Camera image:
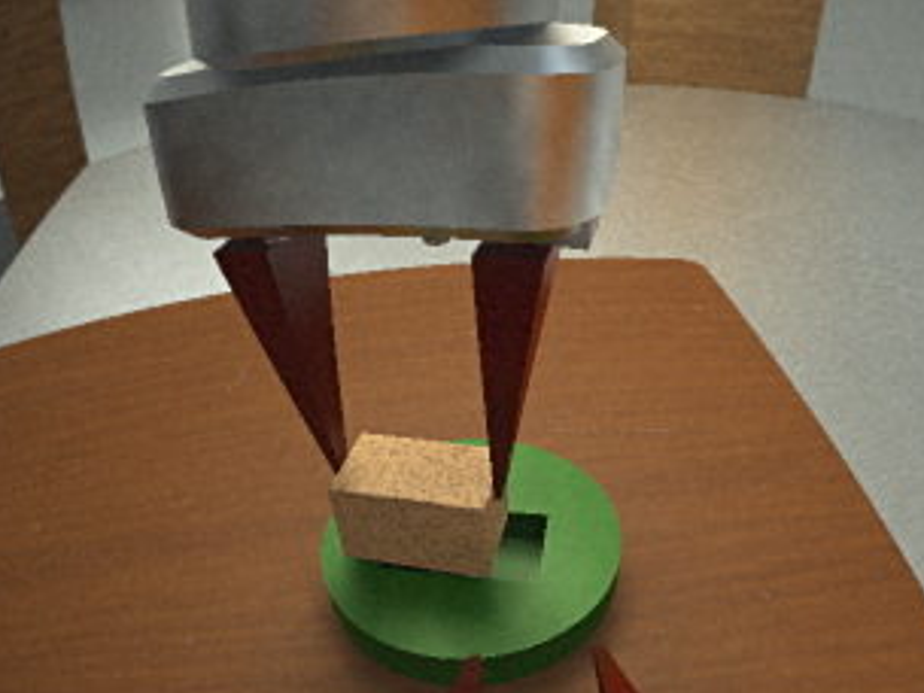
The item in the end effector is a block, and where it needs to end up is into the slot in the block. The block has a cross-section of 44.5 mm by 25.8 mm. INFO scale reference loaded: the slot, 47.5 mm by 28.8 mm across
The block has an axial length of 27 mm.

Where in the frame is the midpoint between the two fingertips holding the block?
x=419, y=485

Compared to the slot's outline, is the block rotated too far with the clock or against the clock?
with

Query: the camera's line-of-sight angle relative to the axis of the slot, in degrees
44°

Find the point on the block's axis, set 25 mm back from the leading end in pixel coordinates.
x=418, y=473

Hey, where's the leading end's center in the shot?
x=426, y=536

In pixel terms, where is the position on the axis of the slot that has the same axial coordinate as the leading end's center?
x=465, y=533

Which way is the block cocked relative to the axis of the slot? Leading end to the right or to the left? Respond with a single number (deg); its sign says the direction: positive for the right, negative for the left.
0

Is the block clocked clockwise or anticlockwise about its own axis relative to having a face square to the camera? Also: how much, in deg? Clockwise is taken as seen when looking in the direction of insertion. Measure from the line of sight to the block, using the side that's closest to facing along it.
Clockwise, 23°

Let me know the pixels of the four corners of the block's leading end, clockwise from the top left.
x=374, y=500, x=506, y=518, x=486, y=577, x=346, y=555

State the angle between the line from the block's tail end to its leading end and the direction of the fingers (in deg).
2°

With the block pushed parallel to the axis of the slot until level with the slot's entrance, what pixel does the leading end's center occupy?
x=427, y=542

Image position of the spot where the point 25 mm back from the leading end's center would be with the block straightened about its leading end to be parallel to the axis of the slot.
x=418, y=473

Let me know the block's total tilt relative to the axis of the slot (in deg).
1°
